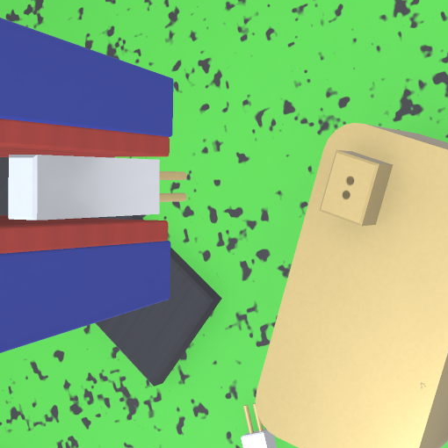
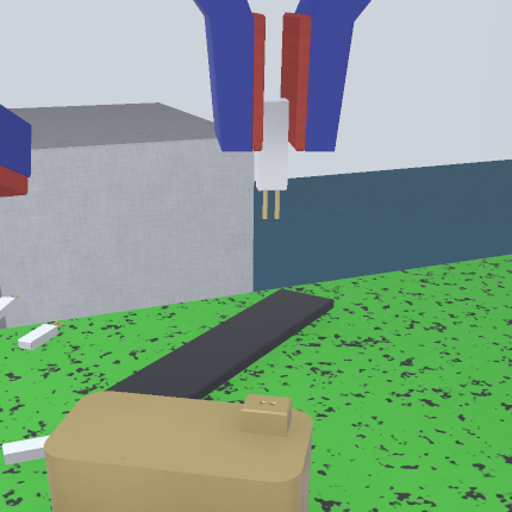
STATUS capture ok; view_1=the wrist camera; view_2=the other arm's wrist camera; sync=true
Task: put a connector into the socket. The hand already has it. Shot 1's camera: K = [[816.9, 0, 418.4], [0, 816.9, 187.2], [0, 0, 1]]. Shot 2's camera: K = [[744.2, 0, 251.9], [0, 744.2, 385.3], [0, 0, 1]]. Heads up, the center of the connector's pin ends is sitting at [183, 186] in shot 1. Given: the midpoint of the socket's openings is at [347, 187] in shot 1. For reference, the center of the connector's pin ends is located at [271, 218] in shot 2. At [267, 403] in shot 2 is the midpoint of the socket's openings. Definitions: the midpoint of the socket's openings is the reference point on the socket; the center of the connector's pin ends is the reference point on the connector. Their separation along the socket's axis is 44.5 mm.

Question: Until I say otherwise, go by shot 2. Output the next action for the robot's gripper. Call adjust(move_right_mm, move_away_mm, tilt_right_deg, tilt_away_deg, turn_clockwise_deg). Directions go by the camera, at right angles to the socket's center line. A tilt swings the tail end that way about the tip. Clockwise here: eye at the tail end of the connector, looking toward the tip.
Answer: adjust(0.0, 0.0, 1, 0, 17)
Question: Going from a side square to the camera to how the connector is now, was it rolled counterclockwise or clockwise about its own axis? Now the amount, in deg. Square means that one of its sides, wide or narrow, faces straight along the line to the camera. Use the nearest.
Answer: Can't tell exactly from this view: probably between 11° clockwise and 22° counterclockwise. A closer look or another angle would help.
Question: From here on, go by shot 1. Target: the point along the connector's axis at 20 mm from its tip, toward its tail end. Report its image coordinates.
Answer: [52, 187]
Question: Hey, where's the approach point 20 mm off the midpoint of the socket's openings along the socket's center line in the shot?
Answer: [287, 187]
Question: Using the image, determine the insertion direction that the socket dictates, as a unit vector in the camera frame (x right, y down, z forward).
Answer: [0.36, 0.00, 0.93]
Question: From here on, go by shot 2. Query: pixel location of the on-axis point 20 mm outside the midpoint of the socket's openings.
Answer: [268, 325]
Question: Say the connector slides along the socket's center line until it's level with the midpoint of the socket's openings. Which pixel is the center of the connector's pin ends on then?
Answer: [267, 403]
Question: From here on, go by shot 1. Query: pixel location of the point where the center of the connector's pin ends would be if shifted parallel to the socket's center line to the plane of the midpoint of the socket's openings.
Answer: [347, 187]
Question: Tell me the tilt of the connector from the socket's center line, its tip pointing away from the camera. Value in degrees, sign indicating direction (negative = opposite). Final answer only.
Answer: -1
